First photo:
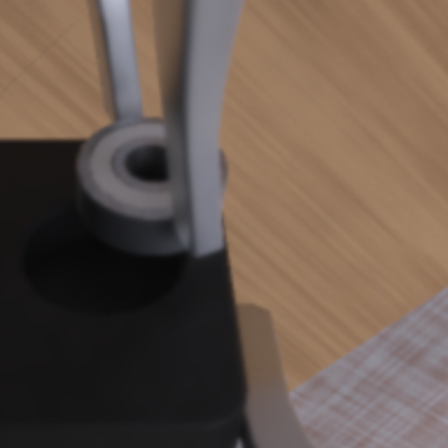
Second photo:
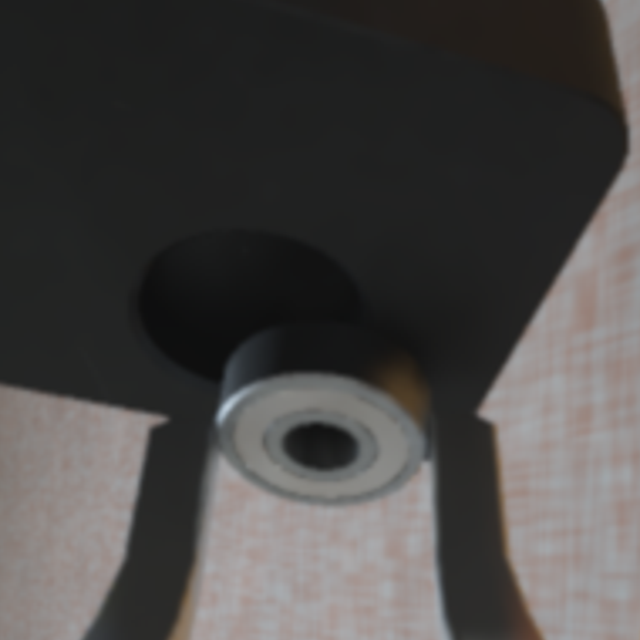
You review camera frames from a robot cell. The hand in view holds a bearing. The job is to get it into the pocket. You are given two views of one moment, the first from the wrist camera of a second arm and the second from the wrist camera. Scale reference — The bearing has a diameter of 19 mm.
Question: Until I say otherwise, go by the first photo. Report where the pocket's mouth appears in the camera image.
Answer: (102, 251)

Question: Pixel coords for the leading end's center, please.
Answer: (149, 201)

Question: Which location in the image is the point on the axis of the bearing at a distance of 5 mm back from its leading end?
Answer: (152, 172)

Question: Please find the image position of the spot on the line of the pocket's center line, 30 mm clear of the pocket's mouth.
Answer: (104, 29)

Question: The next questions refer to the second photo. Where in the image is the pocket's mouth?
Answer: (251, 322)

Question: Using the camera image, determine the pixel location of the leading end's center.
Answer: (327, 392)

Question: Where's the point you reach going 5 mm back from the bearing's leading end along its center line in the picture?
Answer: (322, 434)

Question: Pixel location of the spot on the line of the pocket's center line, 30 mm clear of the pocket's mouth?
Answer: (225, 619)

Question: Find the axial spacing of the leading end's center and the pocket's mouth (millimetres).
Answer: 1 mm

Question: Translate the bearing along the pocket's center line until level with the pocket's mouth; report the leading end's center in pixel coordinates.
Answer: (327, 386)

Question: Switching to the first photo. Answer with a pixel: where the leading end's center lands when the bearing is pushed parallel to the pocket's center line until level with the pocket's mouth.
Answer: (148, 205)

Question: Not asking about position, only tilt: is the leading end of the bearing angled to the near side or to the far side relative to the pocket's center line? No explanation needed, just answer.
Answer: far side

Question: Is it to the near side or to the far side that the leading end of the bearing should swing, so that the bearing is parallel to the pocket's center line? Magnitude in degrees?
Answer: near side, 4°

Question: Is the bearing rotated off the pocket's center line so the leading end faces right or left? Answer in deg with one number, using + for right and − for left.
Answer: -1

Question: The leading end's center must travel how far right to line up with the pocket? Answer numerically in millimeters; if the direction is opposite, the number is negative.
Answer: -6

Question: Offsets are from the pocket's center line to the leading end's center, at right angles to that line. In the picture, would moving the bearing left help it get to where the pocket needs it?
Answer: Yes

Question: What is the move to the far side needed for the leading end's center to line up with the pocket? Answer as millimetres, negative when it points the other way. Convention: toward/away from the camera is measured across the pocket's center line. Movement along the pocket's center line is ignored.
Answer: -9

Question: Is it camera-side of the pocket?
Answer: No.

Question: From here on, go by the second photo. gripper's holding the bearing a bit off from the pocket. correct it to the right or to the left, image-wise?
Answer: to the left

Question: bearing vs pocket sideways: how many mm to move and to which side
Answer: 7 mm, left
